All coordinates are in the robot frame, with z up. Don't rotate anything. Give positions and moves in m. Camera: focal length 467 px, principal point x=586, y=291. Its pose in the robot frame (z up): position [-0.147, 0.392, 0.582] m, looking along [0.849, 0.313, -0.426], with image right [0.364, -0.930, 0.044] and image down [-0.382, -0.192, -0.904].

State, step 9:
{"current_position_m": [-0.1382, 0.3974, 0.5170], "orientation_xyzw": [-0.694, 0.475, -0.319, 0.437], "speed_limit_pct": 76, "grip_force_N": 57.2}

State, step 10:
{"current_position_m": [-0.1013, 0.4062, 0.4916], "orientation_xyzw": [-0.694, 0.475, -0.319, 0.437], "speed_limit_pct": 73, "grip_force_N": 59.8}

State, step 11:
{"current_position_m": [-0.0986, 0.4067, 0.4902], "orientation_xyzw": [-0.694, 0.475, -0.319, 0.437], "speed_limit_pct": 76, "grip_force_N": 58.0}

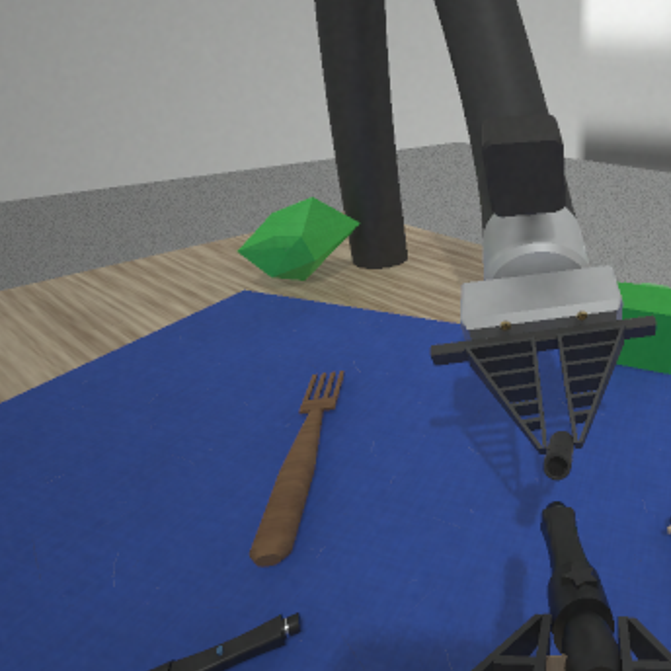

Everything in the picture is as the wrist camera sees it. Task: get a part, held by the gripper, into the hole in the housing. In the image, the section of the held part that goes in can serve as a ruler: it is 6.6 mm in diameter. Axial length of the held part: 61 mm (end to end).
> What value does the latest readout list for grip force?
58.0 N
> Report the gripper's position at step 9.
[-0.1382, 0.3974, 0.5170]
